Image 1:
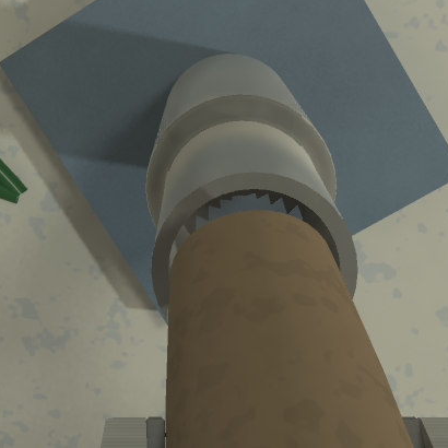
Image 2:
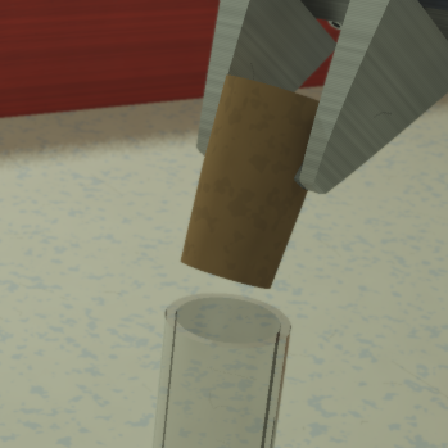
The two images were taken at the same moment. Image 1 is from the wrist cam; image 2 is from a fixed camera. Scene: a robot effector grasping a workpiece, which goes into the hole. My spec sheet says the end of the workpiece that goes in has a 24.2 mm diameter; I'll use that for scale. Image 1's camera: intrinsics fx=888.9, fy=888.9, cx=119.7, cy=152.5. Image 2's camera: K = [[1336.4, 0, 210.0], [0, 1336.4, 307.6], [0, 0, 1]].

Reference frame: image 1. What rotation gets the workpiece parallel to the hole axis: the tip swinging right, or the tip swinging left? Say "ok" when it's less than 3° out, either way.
ok
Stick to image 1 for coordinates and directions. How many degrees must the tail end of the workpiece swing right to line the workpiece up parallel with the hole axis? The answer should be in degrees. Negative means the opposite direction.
-1
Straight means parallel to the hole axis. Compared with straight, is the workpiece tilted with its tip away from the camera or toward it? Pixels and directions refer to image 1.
It's tilted with its tip toward the camera.
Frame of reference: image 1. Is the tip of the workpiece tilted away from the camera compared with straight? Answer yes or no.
no
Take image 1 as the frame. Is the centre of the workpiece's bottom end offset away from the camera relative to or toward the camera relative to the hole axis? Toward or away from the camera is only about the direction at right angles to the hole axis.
Toward
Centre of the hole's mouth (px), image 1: (253, 271)
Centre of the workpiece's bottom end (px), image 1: (251, 276)
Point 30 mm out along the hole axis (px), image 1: (267, 360)
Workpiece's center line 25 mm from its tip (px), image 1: (280, 429)
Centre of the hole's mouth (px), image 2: (228, 319)
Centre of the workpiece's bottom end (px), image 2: (225, 274)
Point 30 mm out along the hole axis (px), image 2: (242, 198)
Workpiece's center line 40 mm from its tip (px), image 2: (277, 103)
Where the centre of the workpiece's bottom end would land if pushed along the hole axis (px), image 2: (219, 324)
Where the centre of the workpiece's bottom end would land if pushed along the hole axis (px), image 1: (247, 247)
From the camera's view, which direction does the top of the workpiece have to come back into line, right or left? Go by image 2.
Left
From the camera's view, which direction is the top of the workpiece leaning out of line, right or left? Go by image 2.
Right
